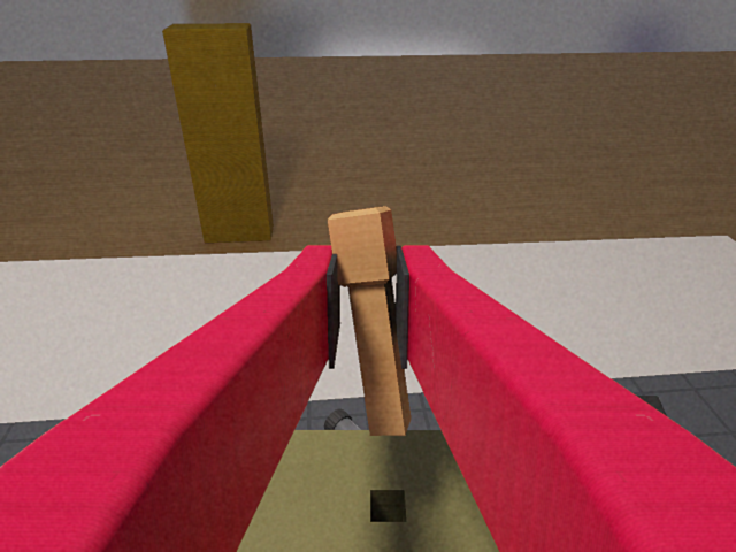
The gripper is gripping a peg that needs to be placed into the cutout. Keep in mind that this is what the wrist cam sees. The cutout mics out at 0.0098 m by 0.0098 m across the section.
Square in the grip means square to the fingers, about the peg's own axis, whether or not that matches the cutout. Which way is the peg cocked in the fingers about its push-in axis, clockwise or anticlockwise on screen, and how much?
clockwise, 15°
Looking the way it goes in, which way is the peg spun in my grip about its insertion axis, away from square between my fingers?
Clockwise
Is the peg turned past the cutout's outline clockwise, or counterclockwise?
clockwise
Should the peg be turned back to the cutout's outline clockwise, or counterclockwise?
counterclockwise
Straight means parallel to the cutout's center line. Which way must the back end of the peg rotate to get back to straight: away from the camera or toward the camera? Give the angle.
Toward the camera, 24°
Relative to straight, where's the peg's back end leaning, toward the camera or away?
It's leaning away from the camera.
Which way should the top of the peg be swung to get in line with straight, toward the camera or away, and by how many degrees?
Toward the camera, 24°
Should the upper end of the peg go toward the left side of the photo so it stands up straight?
No
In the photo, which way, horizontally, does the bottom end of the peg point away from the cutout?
Right
